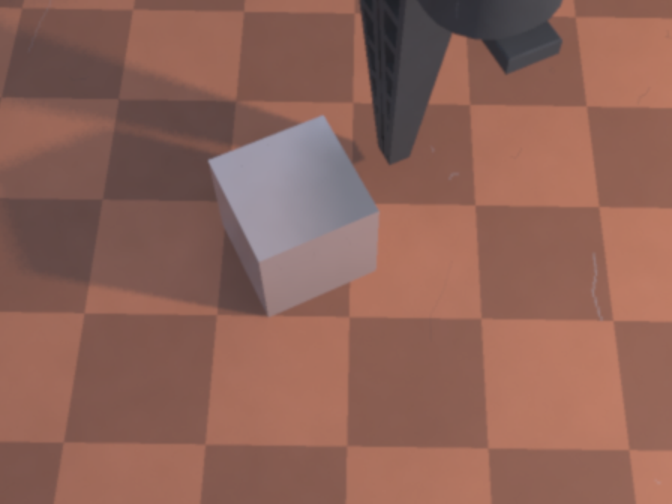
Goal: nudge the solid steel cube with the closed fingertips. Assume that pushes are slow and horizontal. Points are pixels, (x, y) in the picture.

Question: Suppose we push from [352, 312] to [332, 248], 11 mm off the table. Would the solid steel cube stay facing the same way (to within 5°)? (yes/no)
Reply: no
